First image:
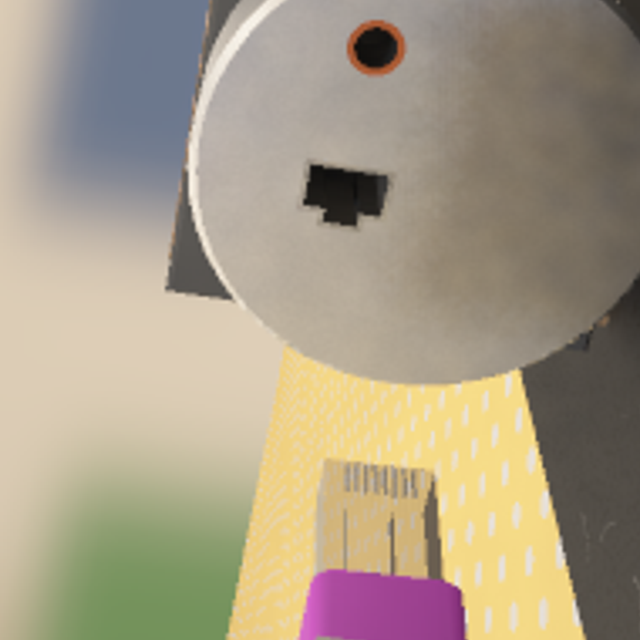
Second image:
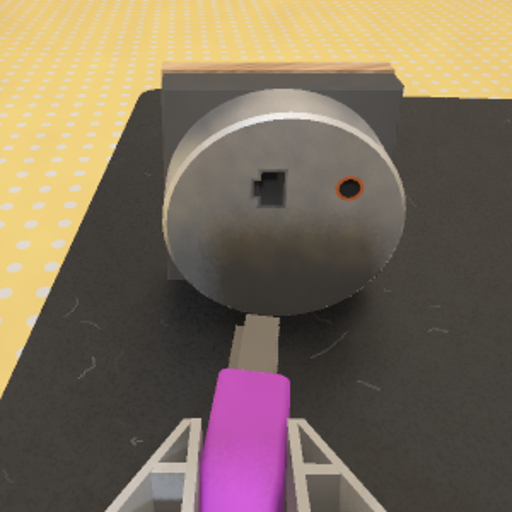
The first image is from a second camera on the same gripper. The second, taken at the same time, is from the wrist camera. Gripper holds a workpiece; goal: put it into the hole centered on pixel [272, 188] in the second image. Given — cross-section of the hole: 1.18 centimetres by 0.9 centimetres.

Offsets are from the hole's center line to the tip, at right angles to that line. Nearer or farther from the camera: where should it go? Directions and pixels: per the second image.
nearer

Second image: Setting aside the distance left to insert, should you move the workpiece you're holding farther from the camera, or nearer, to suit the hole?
Nearer

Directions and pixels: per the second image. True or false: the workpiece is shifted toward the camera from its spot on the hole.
False

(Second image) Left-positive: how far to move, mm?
-8.1 mm

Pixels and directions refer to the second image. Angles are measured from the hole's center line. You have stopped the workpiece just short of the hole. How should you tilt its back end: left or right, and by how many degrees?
Right, 11°

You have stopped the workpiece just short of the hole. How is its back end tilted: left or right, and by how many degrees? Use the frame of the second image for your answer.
Left, 11°

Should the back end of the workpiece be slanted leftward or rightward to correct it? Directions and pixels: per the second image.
It should be slanted rightward.
